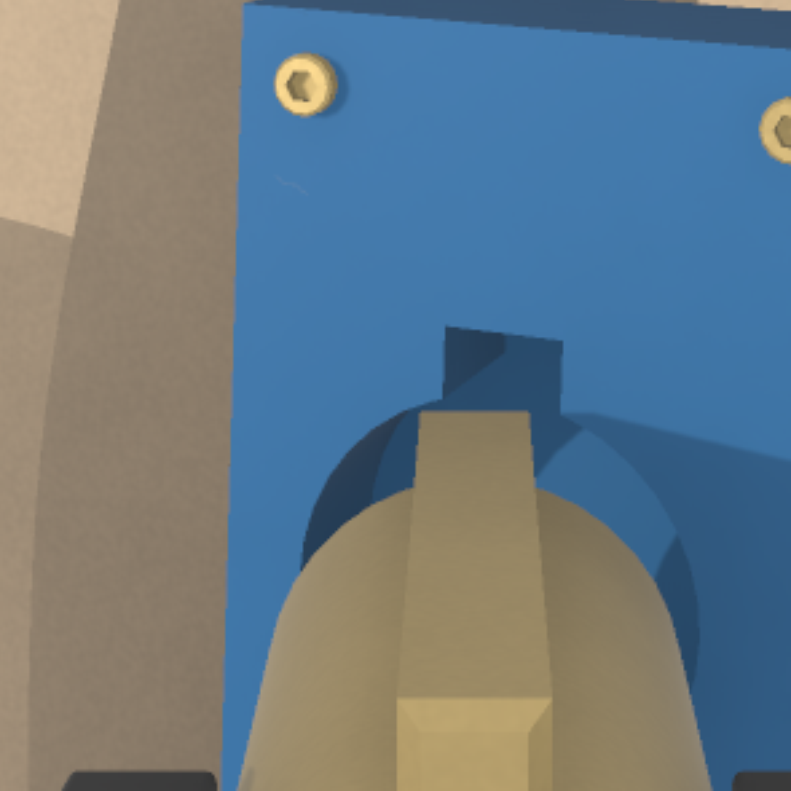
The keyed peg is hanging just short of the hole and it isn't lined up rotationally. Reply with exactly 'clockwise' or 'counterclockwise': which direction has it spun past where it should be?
counterclockwise
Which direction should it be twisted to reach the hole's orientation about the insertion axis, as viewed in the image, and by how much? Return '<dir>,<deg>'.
clockwise,2
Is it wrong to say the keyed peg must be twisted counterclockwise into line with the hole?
Yes
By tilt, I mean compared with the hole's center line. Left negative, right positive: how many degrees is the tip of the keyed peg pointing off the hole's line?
-20°
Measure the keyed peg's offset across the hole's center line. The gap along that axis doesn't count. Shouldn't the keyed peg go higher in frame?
Yes
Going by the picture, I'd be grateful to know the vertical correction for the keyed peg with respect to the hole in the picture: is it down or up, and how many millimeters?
Up, 3.7 mm
